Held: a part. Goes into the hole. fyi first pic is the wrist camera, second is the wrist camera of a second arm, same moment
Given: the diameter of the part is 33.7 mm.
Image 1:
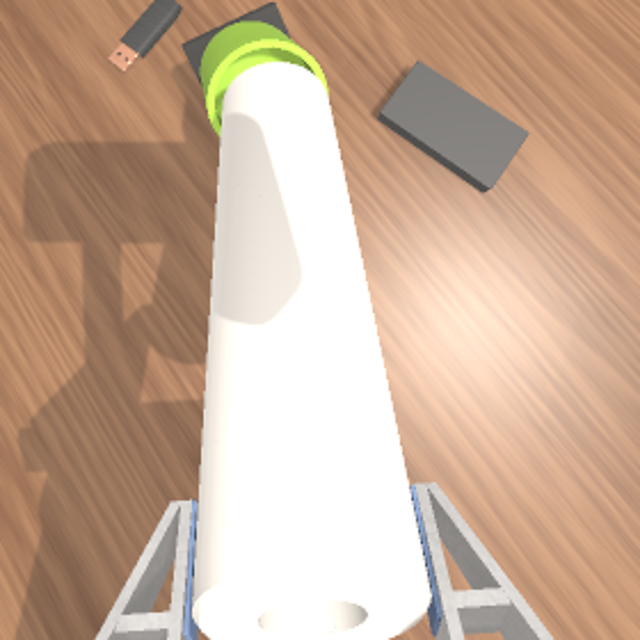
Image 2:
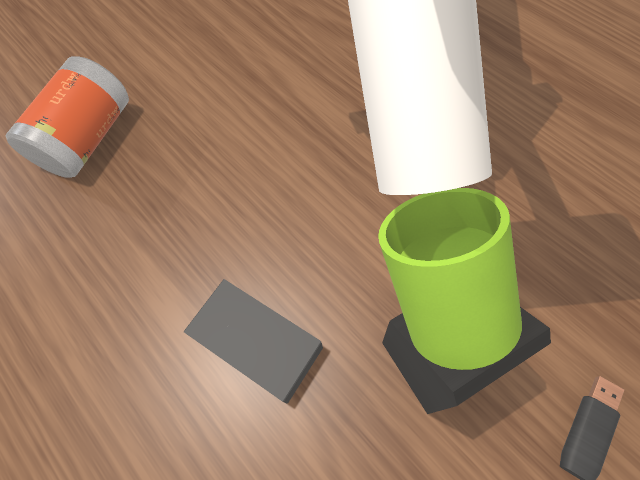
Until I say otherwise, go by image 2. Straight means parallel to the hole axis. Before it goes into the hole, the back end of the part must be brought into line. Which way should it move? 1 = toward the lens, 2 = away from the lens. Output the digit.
1
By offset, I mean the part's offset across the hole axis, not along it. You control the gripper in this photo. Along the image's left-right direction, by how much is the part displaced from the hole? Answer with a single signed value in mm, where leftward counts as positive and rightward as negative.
-1 mm
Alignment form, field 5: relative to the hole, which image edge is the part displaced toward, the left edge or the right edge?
Right edge
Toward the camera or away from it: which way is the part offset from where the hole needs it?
Toward
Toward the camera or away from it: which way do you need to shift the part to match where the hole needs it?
Away
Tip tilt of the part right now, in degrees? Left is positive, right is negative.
+4.9°
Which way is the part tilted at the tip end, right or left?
Left
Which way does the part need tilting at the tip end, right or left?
Right
